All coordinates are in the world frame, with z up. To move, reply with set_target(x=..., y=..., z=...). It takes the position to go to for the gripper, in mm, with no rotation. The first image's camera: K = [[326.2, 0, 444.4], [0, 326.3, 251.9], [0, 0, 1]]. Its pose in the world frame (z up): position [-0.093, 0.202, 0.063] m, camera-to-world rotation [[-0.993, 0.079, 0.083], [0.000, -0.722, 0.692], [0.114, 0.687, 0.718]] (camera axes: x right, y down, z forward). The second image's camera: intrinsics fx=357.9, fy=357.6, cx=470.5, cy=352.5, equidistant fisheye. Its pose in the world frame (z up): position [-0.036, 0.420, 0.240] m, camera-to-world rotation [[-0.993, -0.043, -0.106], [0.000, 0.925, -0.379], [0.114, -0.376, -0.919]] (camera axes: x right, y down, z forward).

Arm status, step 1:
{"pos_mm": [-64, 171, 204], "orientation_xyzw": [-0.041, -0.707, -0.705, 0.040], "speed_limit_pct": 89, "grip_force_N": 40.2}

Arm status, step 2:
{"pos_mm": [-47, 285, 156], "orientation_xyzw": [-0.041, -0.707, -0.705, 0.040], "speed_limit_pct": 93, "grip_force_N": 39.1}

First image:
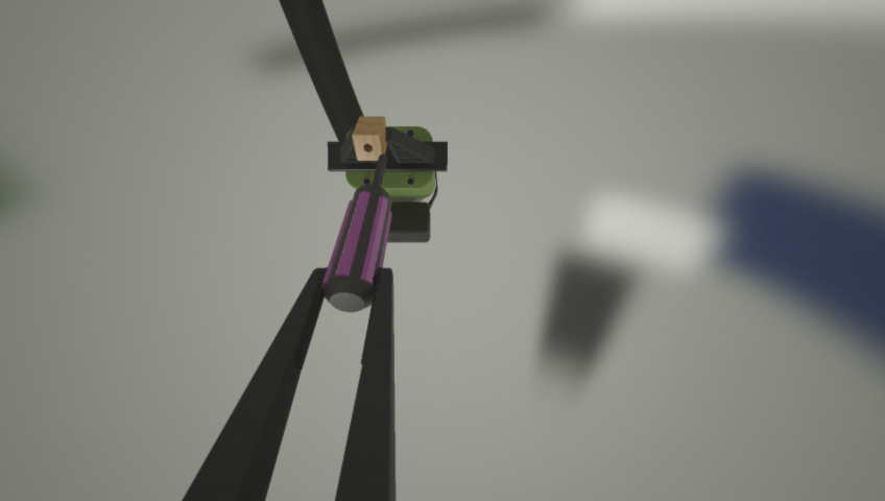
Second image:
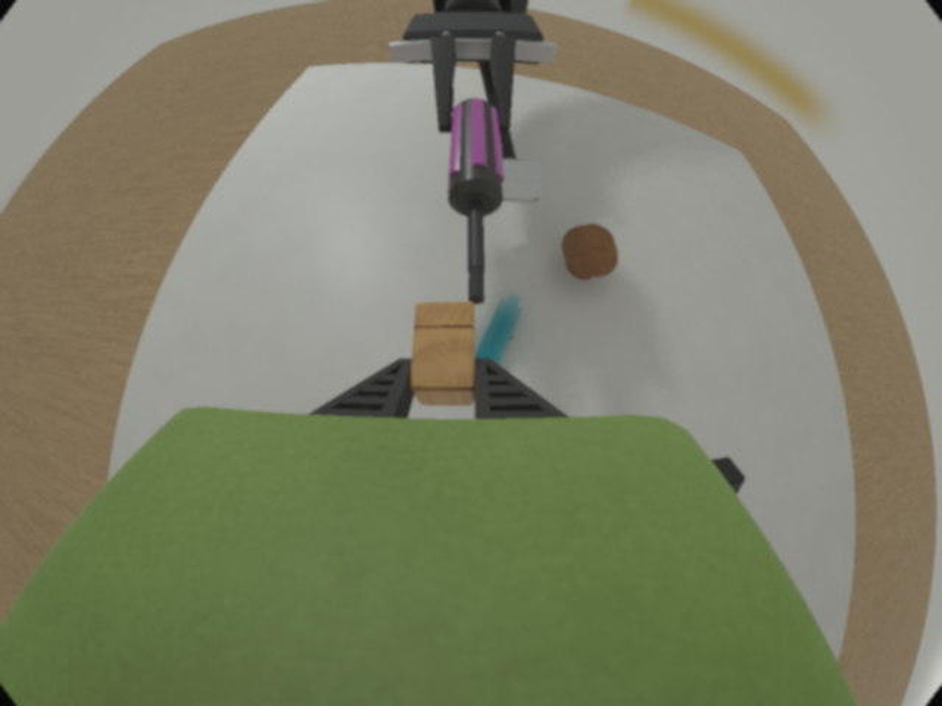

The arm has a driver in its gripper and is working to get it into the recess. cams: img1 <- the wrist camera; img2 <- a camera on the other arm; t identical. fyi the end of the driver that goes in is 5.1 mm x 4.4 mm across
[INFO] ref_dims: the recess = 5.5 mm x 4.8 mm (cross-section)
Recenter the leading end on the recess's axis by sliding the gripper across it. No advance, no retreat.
set_target(x=-39, y=285, z=151)
